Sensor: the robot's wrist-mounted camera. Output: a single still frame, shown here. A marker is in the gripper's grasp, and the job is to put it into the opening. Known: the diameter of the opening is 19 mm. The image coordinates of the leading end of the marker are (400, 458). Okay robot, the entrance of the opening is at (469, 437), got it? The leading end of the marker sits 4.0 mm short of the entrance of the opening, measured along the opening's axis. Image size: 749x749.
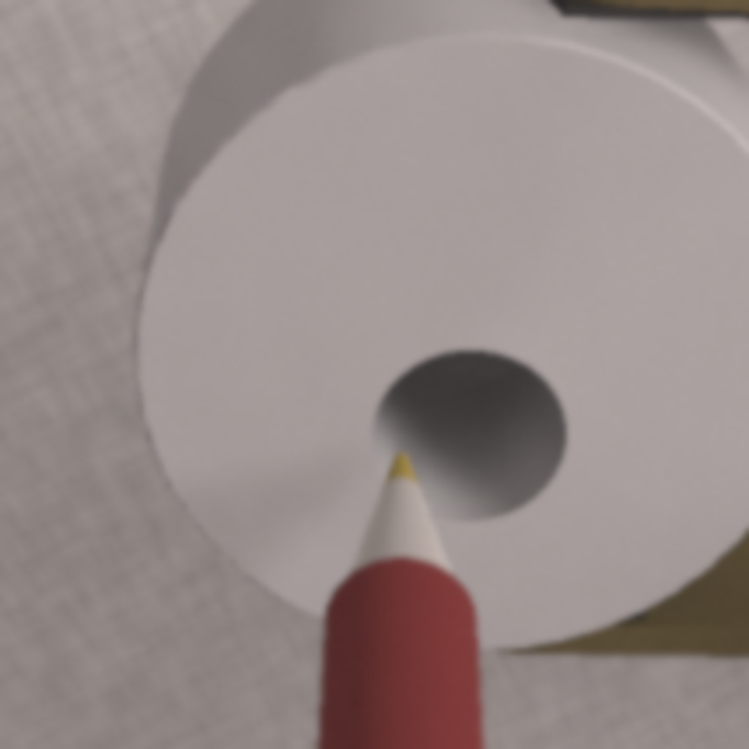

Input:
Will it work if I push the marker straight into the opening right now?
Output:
Not yet. Swing the marker's rear end 2 degrees away from the camera, pivoting on its leading end. Move the marker 6.6 mm right. Then slide it straight in.
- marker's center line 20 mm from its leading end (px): (400, 561)
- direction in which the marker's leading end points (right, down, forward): [0.02, -0.49, 0.87]
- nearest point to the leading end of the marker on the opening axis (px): (470, 457)
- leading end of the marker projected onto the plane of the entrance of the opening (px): (400, 438)
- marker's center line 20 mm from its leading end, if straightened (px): (403, 568)
